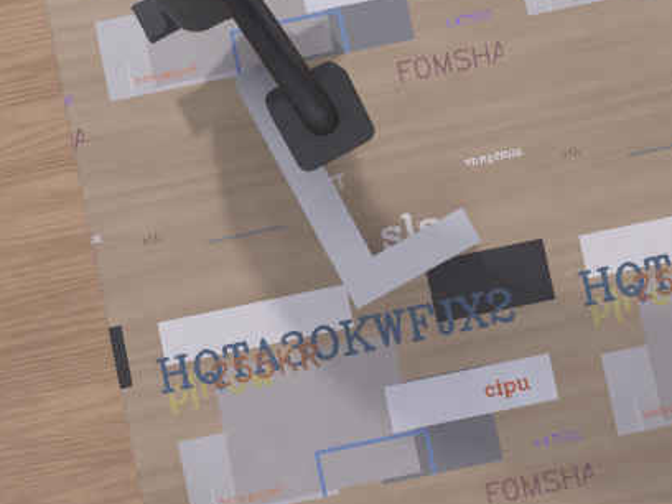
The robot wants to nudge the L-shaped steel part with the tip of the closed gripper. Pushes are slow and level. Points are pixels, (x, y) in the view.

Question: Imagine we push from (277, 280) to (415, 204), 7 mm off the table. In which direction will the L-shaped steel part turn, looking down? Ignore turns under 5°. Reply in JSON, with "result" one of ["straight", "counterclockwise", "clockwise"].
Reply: {"result": "counterclockwise"}
